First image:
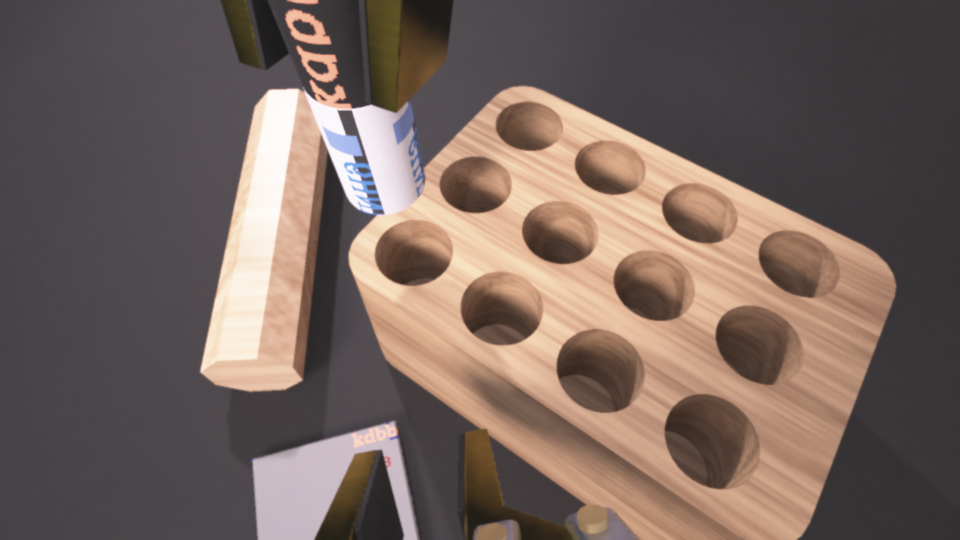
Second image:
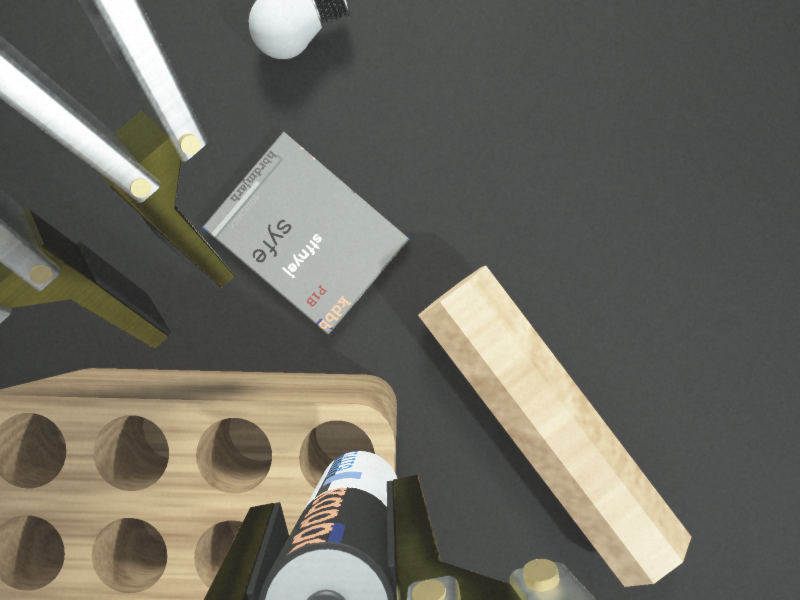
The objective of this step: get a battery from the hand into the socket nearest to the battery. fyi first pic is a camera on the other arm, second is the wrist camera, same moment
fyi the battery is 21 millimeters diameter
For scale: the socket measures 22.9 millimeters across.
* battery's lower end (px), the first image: x=385, y=181
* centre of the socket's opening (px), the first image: x=413, y=251
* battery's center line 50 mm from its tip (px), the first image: x=337, y=15
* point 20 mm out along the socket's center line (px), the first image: x=406, y=210
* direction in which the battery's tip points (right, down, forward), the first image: [0.02, 0.46, 0.89]
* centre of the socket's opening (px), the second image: x=337, y=458
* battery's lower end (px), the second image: x=359, y=491
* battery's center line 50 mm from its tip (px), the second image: x=340, y=563
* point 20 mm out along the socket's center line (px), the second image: x=329, y=478
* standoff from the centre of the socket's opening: 23.5 mm
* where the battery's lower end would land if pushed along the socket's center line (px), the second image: x=365, y=466
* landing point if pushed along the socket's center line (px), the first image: x=396, y=232
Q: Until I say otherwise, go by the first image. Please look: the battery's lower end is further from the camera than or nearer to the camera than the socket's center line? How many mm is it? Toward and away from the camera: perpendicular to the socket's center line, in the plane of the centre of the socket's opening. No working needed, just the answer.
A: further, 7.7 mm
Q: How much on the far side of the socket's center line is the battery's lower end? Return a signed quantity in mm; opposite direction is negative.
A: +7.7
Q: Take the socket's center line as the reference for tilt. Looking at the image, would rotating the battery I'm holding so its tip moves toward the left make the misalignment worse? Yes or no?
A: No
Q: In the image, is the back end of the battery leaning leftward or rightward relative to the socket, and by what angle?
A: Leftward, 2°
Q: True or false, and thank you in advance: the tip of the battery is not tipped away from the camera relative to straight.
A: False
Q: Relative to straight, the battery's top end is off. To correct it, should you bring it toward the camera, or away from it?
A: away
